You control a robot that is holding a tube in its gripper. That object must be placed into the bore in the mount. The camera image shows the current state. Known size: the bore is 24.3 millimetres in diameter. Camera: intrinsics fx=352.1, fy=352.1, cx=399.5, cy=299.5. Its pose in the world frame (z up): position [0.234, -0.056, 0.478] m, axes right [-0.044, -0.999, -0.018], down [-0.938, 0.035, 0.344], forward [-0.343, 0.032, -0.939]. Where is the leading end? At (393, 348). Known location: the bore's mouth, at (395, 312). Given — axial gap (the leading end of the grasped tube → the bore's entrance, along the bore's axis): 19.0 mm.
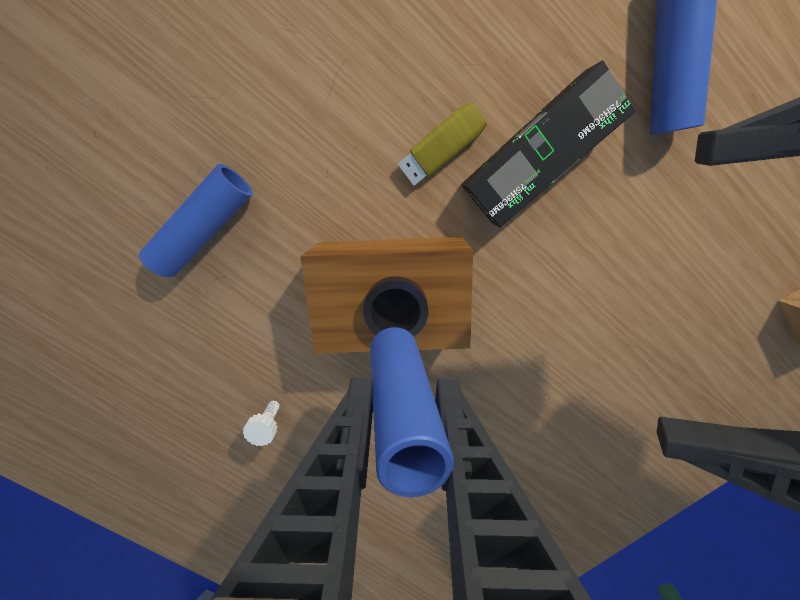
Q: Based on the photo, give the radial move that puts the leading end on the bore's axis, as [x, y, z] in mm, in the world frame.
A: [10.1, -0.8, 0.0]

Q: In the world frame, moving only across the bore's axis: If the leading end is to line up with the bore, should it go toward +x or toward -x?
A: +x

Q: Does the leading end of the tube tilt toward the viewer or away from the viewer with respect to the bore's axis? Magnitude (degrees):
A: Away, 1 deg

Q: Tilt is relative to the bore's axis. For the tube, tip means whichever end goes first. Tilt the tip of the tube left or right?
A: Right

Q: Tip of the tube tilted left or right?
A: Left

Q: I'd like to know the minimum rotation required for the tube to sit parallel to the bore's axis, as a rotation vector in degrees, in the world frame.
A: [-7, 0, 0]

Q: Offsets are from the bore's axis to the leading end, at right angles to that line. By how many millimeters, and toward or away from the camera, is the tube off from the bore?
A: 10.1 mm away from the camera.

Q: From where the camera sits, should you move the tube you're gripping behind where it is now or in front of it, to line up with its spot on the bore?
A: In front

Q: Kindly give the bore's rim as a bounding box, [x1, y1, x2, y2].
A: [370, 288, 420, 334]

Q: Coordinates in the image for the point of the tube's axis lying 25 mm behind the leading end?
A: (399, 379)

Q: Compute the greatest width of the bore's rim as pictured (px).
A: 49 px

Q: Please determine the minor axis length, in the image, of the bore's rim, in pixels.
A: 46 px

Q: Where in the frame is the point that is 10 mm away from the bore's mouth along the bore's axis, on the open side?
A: (394, 320)

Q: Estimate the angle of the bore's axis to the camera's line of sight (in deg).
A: 22 deg

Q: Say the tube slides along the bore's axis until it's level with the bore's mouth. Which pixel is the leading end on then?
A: (395, 330)
